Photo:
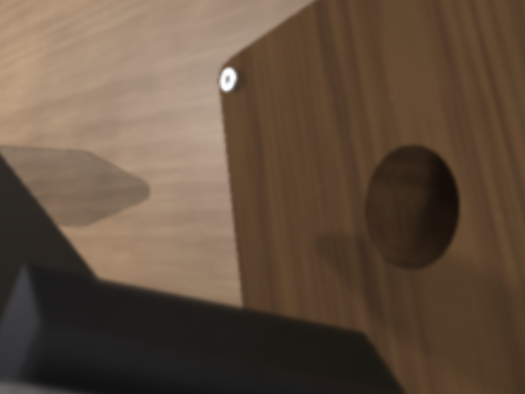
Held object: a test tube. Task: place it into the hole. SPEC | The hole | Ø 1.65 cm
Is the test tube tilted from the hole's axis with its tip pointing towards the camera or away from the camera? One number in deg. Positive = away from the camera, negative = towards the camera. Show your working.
Tip at (145, 191)
20 mm back along its center line: (32, 185)
If it were straight, that would be at (36, 172)
The difference has a component of 2.0 px away from the camera
At about 2.41 px/mm, that's 2.0 / 2.41 = 0.8 mm
Its tail end leans asin(0.8 / 20) = 2° that way, so its tip points towards the camera
Answer: -2
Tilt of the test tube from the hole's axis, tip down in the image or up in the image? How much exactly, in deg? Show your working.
Tip at (145, 191)
20 mm back along its center line: (32, 185)
If it were straight, that would be at (36, 172)
The difference has a component of 13.2 px down in the image
At about 6.17 px/mm, that's 13.2 / 6.17 = 2.1 mm
Its tail end leans asin(2.1 / 20) = 6° that way, so its tip points up in the image
Answer: Up, 6°
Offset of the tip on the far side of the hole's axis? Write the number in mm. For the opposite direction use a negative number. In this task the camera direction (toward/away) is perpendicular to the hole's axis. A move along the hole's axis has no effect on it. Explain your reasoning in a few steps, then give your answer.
Tip at (145, 191), hole at (409, 206)
Gap along the axis ≈ 16.2 mm
Pushed straight in, it lands at (229, 205)
Its miss has a component of 176.2 px away from the camera
Scale that way ≈ 4.38 px/mm
Offset = 176.2 / 4.38 = 40.2 mm
Answer: 40.2
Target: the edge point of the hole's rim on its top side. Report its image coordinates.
(415, 144)
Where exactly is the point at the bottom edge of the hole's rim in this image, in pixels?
(403, 269)
